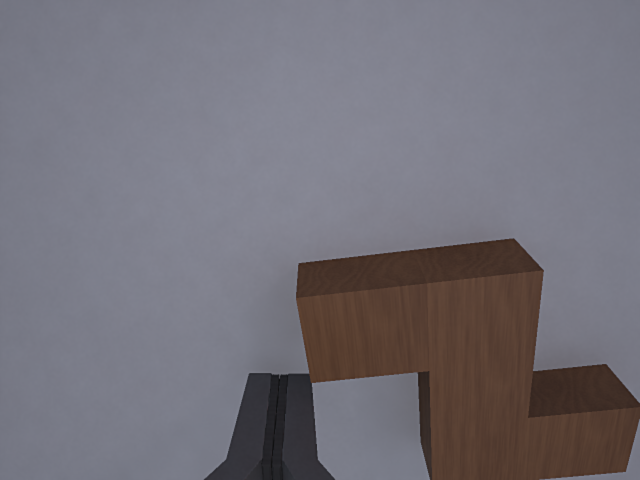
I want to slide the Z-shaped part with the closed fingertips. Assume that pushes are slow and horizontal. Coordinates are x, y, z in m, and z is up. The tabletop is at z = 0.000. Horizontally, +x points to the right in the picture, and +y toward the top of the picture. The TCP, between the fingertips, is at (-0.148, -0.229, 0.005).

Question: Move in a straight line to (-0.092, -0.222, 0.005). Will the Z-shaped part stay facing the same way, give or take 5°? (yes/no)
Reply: yes

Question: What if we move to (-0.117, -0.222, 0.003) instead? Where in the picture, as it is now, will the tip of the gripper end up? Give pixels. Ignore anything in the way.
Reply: (380, 363)
